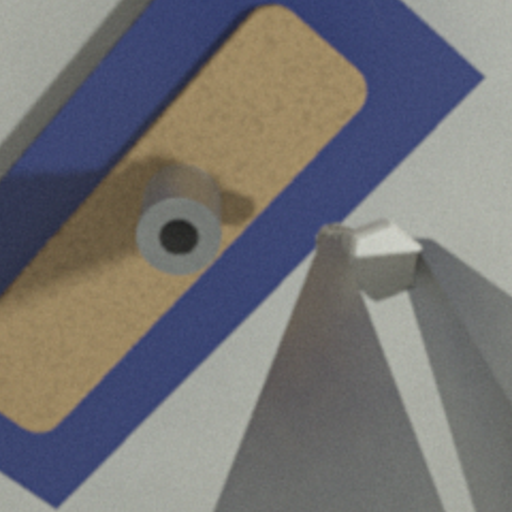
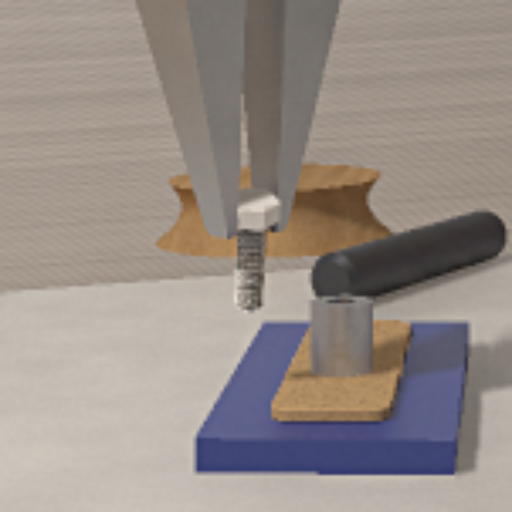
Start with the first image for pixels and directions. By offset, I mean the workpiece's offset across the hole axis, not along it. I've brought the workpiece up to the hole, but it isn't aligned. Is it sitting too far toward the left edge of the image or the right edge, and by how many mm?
The right edge, 24.0 mm
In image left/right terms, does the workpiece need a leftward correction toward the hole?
Yes
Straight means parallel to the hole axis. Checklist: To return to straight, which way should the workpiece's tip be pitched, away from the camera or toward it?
The tip should be pitched 18° toward the camera.
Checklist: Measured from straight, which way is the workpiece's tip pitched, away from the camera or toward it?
The tip is pitched 18° away from the camera.
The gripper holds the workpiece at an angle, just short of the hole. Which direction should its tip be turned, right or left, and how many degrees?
Right, 10 degrees
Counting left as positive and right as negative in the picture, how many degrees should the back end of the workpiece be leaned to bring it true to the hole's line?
10°
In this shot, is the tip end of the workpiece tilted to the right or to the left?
It's tilted to the left.
